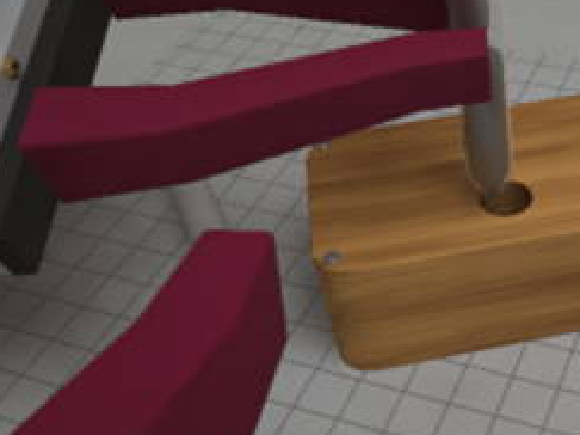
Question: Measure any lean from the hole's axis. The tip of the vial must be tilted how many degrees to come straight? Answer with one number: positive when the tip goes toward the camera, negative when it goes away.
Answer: +5°
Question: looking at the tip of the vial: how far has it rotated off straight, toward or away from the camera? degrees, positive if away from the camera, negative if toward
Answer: +5°
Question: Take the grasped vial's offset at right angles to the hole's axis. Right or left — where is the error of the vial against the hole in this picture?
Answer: Left
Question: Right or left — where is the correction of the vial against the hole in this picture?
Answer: Right
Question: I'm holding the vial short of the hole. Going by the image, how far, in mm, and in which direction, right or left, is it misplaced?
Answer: 3.7 mm, left
